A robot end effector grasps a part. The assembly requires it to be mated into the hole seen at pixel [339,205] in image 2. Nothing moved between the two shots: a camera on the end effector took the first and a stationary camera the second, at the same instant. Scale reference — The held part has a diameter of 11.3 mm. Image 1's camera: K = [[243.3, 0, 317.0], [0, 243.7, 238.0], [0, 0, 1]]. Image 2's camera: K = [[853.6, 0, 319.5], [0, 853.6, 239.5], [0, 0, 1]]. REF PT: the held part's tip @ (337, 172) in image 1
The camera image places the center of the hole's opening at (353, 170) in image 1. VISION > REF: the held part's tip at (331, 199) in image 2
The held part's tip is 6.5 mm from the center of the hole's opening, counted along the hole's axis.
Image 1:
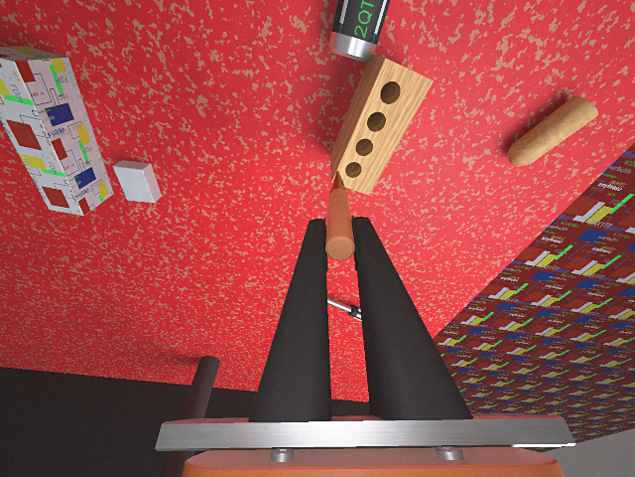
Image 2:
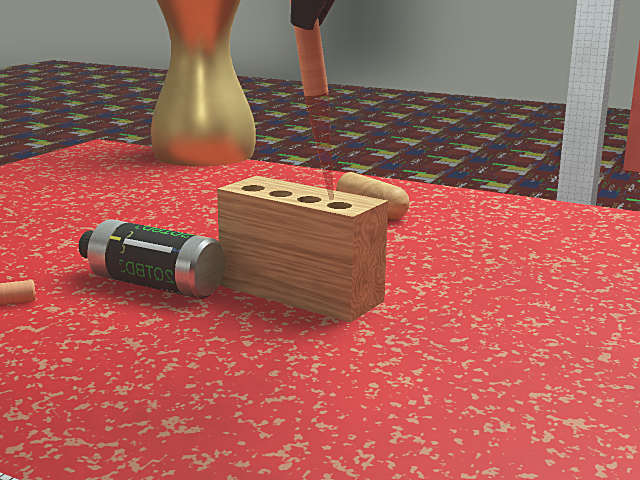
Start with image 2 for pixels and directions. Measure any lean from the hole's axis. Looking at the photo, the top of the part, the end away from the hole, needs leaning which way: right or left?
right
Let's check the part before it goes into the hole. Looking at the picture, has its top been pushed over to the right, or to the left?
Left
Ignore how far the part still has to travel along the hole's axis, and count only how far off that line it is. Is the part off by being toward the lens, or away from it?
Toward the lens, 11.9 mm.
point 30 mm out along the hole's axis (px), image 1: (357, 188)
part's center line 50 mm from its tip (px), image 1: (338, 197)
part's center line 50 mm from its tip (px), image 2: (316, 97)
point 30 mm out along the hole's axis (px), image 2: (340, 146)
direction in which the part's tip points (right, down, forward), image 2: [0.14, 0.93, 0.33]
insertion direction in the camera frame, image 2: [-0.01, 0.95, 0.33]
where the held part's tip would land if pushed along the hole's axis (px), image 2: (331, 212)
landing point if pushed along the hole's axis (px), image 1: (337, 168)
